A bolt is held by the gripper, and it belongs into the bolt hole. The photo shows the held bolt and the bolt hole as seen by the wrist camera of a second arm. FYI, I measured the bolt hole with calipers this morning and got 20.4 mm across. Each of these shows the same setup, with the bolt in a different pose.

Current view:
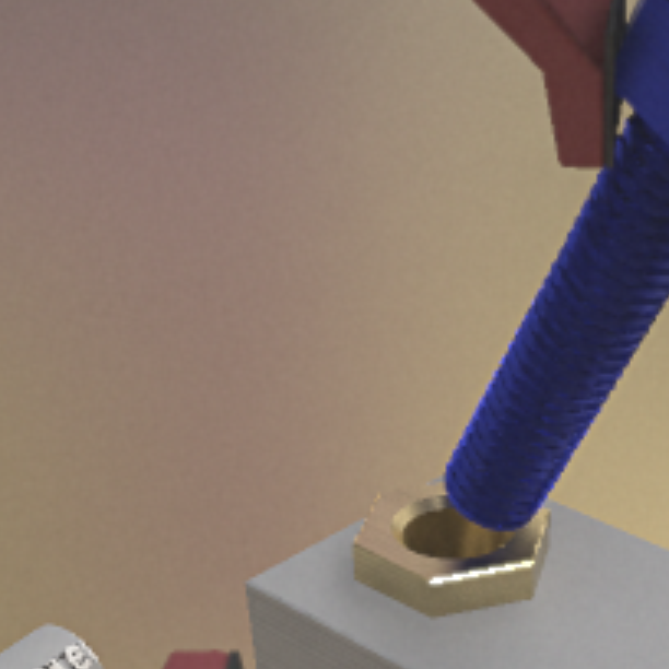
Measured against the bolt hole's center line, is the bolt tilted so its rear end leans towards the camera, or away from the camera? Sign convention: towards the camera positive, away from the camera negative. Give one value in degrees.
+19
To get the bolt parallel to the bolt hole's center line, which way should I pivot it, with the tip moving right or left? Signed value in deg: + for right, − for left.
+21
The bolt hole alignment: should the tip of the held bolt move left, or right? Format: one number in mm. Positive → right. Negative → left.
-7
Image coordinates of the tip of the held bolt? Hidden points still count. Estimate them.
[489, 493]
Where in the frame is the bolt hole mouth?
[453, 525]

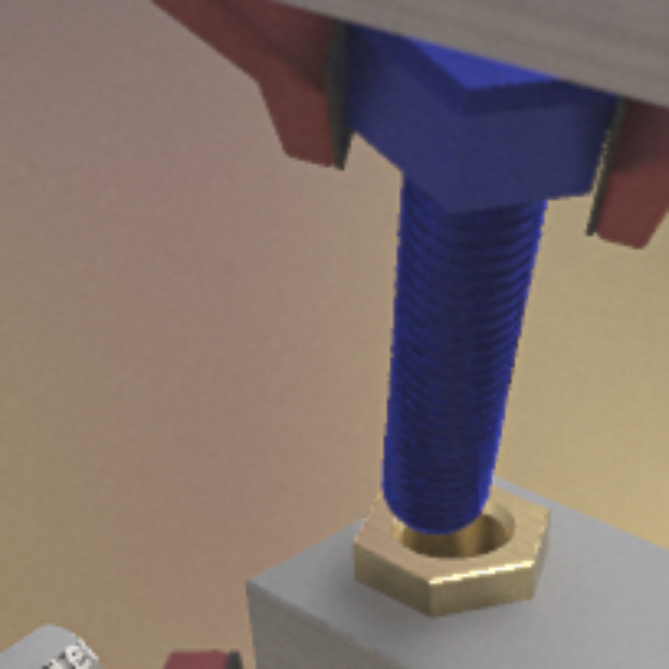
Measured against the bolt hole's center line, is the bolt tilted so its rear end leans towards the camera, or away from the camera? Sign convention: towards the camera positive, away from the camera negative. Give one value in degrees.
+29
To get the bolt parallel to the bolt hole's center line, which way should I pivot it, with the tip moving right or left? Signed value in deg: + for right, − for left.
+5
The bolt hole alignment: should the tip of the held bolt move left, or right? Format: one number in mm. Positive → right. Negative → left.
+3
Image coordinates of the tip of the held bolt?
[435, 490]
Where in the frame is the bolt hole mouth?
[453, 525]

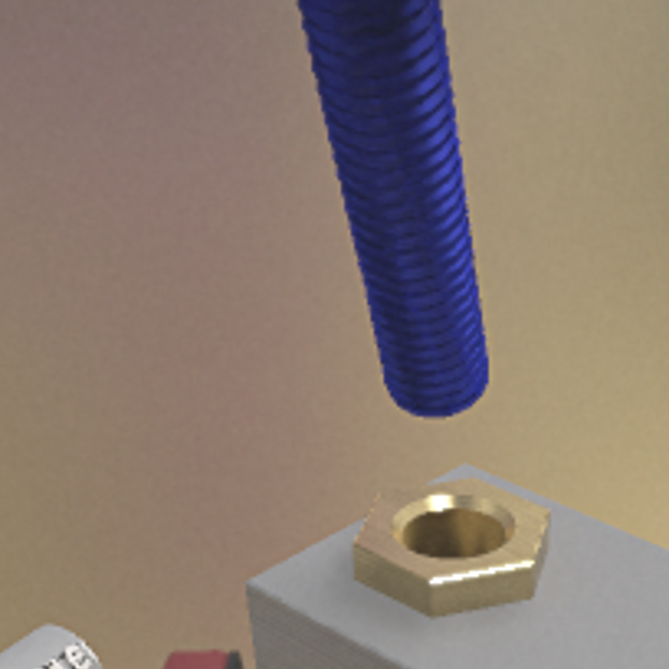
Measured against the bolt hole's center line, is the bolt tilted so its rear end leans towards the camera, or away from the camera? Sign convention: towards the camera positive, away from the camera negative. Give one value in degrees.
+23
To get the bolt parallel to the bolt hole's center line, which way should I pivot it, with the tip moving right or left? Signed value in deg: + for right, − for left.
-6
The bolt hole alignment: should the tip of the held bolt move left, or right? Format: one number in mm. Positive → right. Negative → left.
+2
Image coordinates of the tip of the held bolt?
[438, 380]
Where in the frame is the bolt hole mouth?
[453, 525]

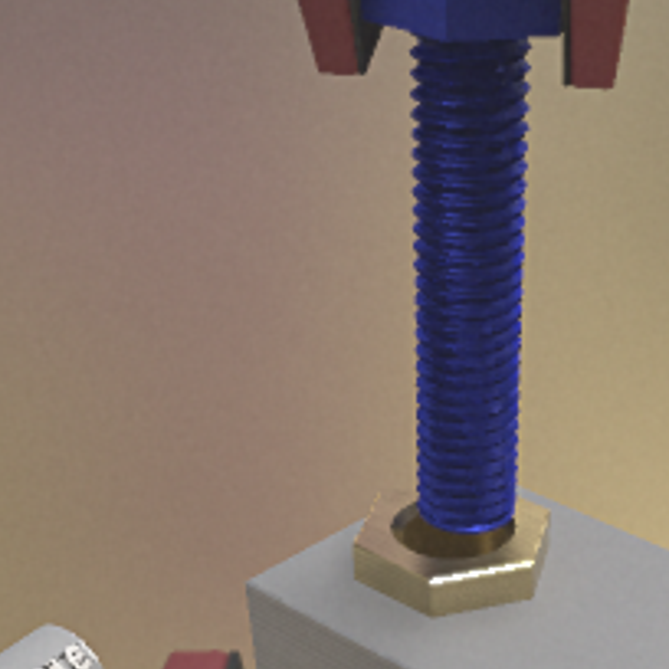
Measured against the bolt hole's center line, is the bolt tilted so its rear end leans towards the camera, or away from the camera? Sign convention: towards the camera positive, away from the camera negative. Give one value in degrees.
0
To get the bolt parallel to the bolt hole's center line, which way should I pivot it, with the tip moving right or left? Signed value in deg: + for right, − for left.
+1
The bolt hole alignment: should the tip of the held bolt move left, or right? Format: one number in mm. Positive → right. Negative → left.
-3
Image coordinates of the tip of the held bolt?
[466, 510]
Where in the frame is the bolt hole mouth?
[453, 525]

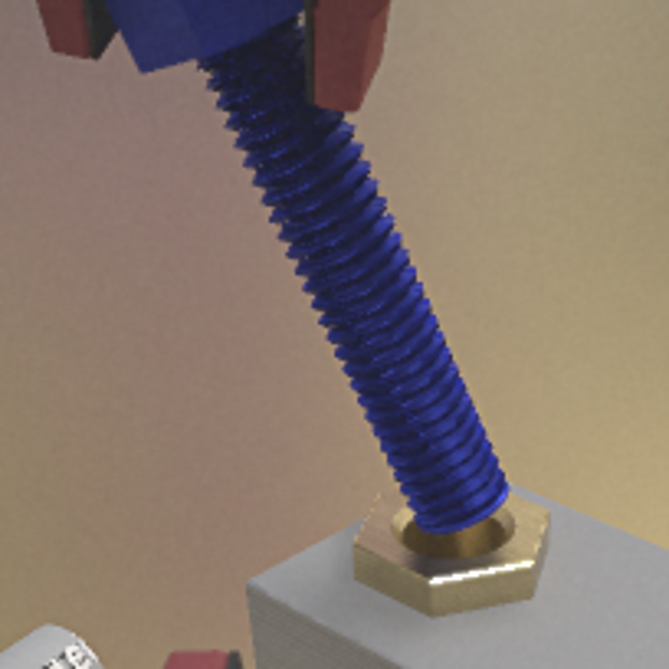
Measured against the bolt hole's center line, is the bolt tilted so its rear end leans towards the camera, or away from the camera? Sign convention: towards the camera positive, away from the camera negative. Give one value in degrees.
-4
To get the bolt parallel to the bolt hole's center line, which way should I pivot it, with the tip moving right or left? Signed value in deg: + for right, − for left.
-21
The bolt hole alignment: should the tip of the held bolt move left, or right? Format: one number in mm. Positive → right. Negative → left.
-2
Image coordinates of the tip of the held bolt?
[464, 507]
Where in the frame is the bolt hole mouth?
[453, 525]

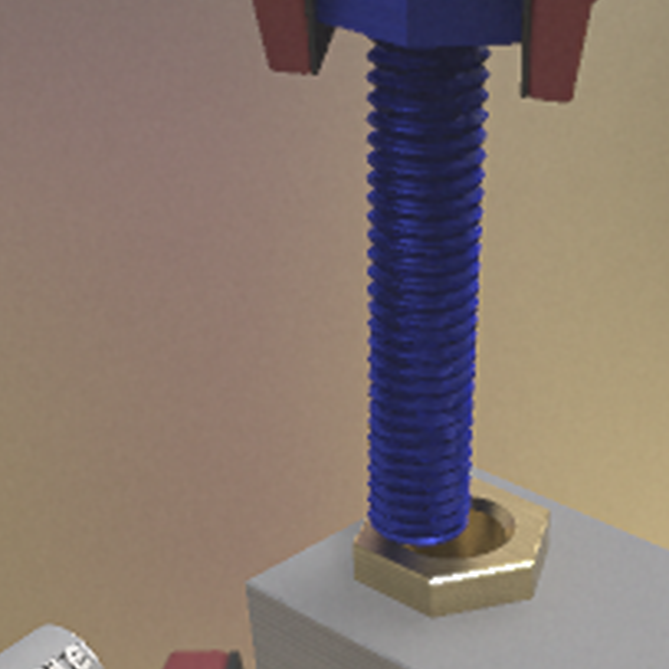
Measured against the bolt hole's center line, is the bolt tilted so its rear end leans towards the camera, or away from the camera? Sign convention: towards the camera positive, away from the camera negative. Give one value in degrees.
0
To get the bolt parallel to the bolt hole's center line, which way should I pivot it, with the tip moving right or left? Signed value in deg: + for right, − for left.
+3
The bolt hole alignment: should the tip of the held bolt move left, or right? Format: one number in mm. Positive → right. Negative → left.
+7
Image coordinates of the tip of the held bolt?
[418, 521]
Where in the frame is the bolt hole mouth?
[453, 525]
